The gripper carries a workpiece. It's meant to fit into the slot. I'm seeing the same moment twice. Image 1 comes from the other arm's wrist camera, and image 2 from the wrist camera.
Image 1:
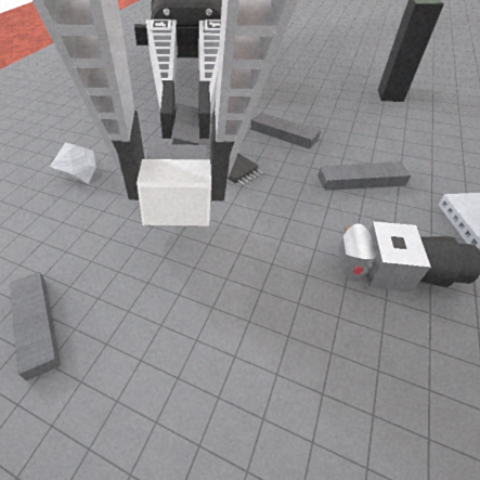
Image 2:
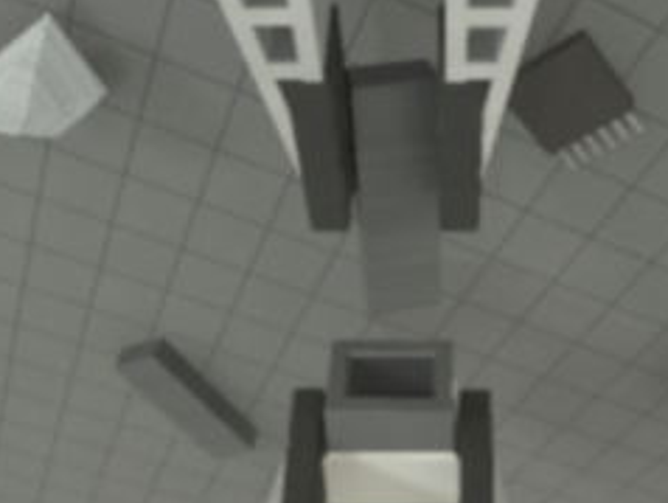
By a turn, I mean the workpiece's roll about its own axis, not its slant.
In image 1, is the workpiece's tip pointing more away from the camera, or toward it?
toward
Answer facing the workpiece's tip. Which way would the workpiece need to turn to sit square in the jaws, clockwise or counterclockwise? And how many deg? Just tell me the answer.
14 deg counterclockwise
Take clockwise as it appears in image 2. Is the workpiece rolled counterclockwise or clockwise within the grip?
counterclockwise
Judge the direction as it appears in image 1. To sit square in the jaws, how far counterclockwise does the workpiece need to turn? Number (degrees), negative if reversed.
14
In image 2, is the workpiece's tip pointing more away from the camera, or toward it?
away
